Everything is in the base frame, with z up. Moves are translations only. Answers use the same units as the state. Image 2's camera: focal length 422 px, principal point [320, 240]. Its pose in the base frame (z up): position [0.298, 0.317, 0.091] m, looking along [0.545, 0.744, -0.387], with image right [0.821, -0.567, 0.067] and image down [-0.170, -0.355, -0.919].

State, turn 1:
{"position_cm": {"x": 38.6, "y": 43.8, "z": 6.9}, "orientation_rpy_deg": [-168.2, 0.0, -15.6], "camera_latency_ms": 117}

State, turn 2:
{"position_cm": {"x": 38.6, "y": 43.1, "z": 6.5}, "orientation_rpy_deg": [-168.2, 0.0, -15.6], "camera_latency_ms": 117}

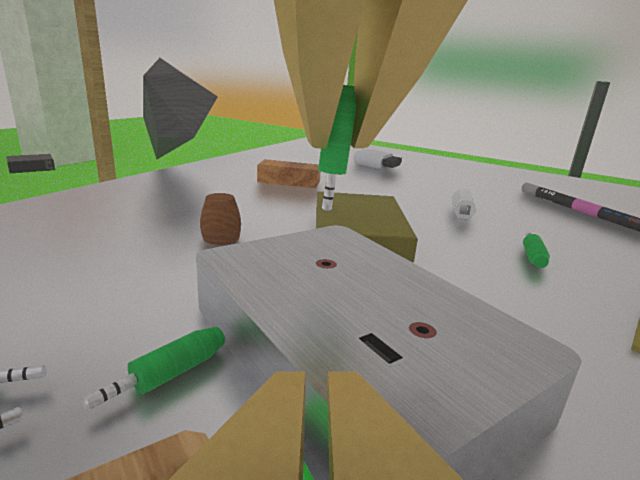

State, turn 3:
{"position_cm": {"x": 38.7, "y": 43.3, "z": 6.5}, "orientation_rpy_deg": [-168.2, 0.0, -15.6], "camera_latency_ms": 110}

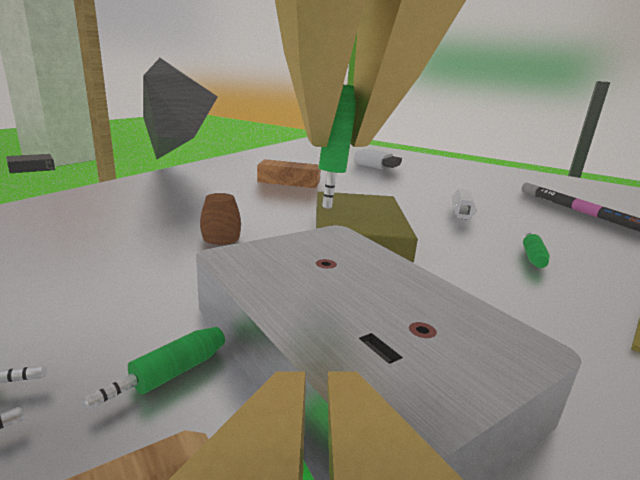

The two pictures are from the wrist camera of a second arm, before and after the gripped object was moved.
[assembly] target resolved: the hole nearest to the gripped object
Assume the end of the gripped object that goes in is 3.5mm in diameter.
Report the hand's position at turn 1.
{"x": 38.6, "y": 43.8, "z": 6.9}
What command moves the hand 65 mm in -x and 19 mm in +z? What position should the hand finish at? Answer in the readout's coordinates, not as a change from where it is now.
{"x": 32.2, "y": 43.3, "z": 8.4}
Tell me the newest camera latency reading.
110 ms
